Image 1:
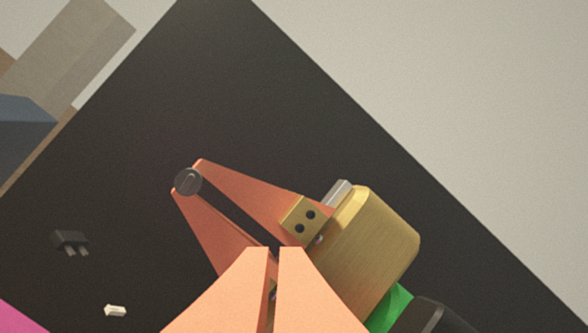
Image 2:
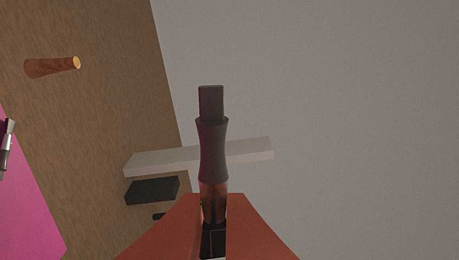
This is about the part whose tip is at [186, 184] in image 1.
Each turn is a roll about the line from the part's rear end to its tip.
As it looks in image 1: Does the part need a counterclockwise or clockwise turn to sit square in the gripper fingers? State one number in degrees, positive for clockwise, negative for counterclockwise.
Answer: 10
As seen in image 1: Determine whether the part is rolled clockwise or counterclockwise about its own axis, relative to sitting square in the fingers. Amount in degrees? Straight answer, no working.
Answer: counterclockwise, 10°
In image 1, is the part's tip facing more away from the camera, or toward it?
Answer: toward
